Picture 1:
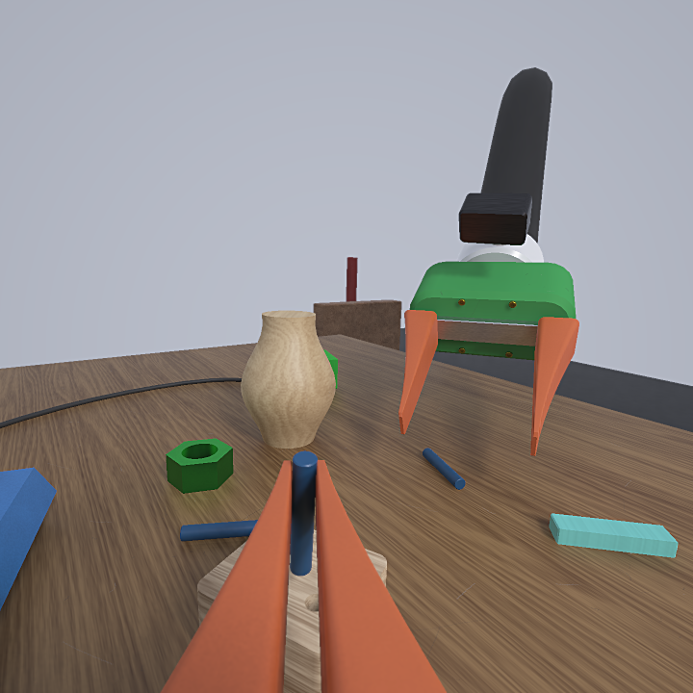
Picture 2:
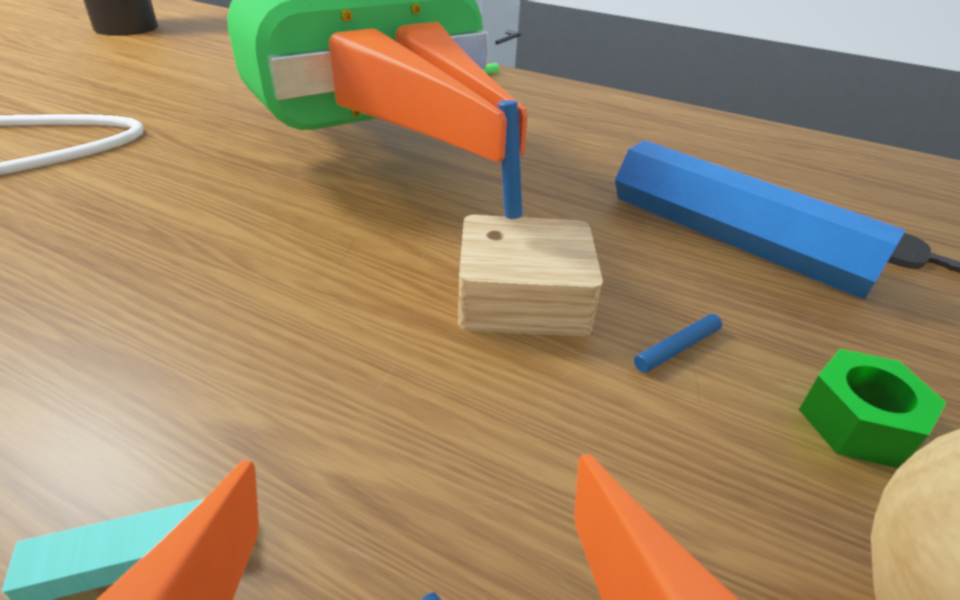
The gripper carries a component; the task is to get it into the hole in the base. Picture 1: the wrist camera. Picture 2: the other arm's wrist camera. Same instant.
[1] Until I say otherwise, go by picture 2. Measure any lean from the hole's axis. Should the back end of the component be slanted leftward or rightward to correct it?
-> It should be slanted rightward.
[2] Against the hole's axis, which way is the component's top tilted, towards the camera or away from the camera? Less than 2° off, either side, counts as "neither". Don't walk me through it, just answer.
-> Away
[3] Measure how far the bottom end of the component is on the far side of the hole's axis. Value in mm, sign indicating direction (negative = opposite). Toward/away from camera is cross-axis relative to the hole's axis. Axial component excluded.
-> -0.4
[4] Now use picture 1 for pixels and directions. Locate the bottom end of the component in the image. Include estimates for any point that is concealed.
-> [300, 567]
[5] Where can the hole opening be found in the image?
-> [316, 602]
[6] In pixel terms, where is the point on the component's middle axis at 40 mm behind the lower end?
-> [304, 465]
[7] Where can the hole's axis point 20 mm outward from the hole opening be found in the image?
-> [317, 546]
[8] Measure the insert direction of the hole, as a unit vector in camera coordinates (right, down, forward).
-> [-0.03, 0.98, 0.21]
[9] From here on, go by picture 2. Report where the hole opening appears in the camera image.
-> [495, 235]
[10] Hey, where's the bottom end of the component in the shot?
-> [513, 216]
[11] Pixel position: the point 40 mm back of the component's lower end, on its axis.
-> [508, 109]
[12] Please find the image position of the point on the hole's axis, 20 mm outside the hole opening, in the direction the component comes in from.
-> [498, 189]
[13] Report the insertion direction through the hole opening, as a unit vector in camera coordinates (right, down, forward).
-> [-0.05, 0.78, 0.62]
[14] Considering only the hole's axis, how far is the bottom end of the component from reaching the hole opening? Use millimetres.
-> 9.5 mm
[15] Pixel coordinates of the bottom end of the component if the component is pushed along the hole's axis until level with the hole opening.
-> [511, 237]
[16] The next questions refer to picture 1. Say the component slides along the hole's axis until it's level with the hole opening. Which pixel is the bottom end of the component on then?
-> [300, 593]
